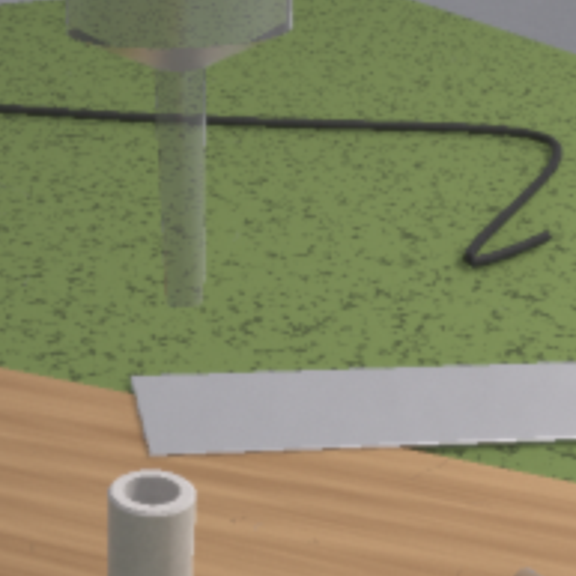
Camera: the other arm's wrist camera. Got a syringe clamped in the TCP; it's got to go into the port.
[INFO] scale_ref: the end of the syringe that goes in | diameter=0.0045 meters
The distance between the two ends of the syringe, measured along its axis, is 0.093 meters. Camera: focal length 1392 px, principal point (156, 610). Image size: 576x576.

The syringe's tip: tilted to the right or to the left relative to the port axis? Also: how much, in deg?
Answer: 3° right
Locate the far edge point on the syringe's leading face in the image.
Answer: (184, 295)
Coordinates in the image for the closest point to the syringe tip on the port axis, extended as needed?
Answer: (157, 288)
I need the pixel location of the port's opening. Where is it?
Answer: (152, 490)
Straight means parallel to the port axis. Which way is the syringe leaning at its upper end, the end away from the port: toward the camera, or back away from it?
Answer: Back away from it
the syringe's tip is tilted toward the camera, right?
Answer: yes
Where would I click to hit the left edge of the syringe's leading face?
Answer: (165, 302)
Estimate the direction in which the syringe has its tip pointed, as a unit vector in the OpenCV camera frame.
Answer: [0.03, 0.86, 0.52]
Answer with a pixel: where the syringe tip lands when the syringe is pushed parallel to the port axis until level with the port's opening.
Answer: (176, 505)
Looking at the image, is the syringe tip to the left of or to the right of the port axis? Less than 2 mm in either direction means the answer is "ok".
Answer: Right
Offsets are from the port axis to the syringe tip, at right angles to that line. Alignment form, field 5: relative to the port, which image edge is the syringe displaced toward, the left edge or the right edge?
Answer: Right edge
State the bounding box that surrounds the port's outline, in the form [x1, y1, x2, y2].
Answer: [123, 475, 180, 505]
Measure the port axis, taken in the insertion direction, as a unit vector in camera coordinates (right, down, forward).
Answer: [-0.03, 0.81, 0.58]
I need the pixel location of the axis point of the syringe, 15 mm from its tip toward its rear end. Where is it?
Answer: (181, 137)
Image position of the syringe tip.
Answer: (184, 301)
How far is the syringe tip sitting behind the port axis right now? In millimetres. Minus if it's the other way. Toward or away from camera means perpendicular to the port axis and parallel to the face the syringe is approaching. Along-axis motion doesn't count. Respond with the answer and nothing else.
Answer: -3.0
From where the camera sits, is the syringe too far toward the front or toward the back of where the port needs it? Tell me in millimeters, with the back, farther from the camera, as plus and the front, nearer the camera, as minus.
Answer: -3.0 mm
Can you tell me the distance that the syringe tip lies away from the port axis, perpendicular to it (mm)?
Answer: 3.9
